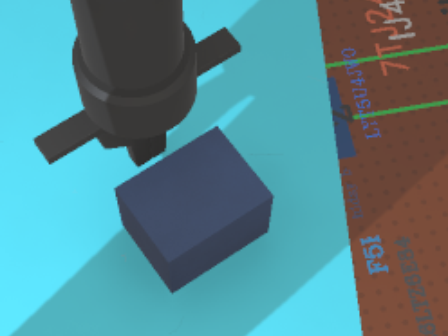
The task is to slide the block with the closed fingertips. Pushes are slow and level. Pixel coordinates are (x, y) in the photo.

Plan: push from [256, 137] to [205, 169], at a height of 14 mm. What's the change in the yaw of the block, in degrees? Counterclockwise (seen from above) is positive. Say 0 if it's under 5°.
21
